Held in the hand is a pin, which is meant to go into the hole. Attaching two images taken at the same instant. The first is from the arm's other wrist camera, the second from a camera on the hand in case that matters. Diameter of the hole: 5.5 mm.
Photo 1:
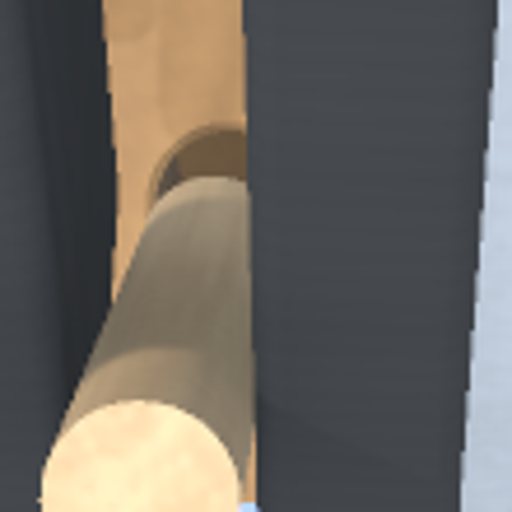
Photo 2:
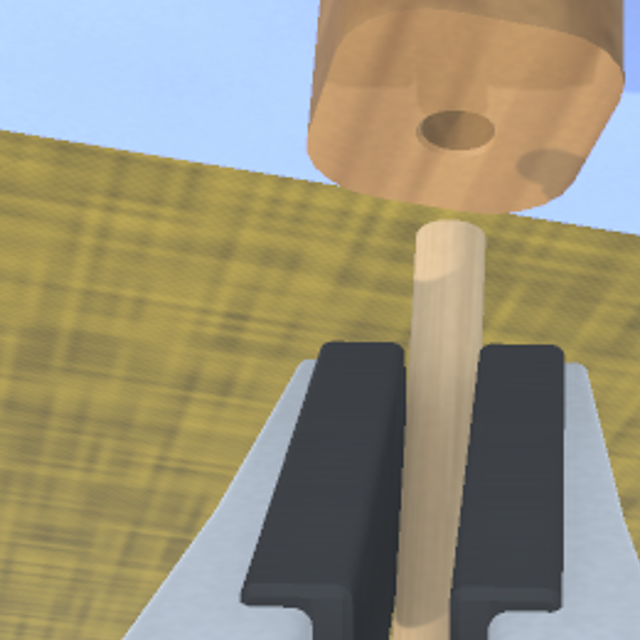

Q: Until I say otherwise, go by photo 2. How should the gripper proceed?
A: It's lined up and straight, so push it straight in.
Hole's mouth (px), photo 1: (230, 206)
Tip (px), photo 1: (214, 248)
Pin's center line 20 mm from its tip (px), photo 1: (179, 365)
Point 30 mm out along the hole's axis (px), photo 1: (182, 372)
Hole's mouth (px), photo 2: (457, 134)
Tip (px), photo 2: (451, 237)
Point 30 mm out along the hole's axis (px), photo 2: (440, 507)
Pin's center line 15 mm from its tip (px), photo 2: (442, 425)
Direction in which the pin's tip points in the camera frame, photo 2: [0.02, -0.86, 0.51]
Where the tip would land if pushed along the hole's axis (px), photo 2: (456, 134)
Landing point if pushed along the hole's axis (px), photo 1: (226, 206)
